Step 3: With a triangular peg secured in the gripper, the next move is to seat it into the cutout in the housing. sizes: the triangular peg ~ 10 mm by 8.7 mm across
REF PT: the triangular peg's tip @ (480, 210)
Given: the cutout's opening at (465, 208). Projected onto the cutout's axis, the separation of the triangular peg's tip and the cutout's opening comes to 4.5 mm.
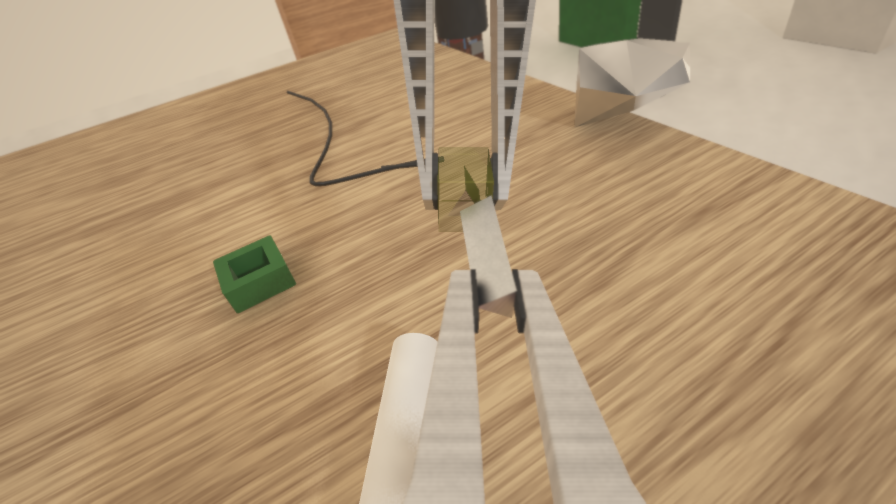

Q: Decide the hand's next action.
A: Tilt the triangular peg's rear end 5° left and 6° towards the camera, pivoting on its tip. Turn it 30° counterclockwise, as seen from its rear end. Move the triangular peg 4 mm left and 2 mm away from the camera. Then guide it straight in.

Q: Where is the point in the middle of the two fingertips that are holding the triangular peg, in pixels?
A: (493, 276)

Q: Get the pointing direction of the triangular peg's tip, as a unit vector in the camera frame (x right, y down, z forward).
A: [-0.09, -0.70, 0.71]

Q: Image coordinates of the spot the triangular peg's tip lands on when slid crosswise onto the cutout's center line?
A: (465, 216)

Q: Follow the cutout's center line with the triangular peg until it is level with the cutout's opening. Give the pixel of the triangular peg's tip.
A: (479, 201)
